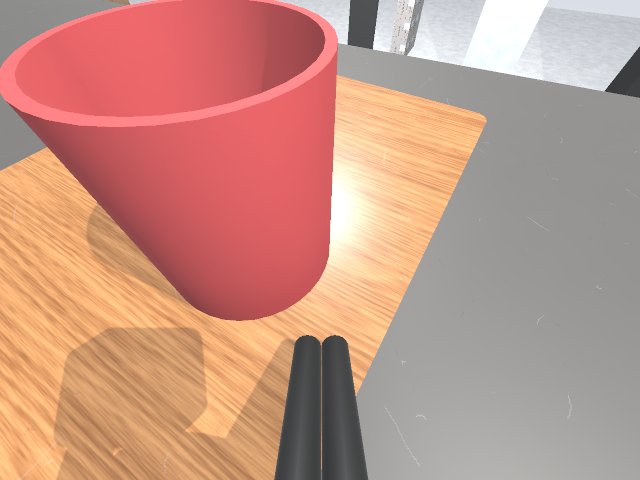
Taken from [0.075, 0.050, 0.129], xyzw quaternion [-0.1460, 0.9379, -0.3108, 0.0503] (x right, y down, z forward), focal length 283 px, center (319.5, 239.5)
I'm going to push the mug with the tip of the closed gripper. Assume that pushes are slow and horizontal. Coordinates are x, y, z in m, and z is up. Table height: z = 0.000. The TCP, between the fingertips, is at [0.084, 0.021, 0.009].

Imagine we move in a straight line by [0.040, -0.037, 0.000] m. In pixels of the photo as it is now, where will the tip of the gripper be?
[268, 259]

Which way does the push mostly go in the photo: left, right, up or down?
up

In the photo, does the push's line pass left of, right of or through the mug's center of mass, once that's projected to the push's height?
Through it

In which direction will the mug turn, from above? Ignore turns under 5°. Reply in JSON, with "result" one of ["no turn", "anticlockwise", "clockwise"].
{"result": "no turn"}

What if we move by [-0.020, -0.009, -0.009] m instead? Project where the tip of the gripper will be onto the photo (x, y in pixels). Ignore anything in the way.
[371, 358]

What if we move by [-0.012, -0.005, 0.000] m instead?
[353, 354]

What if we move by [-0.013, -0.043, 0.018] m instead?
[380, 257]

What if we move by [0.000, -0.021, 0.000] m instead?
[335, 310]

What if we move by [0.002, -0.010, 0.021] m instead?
[323, 312]
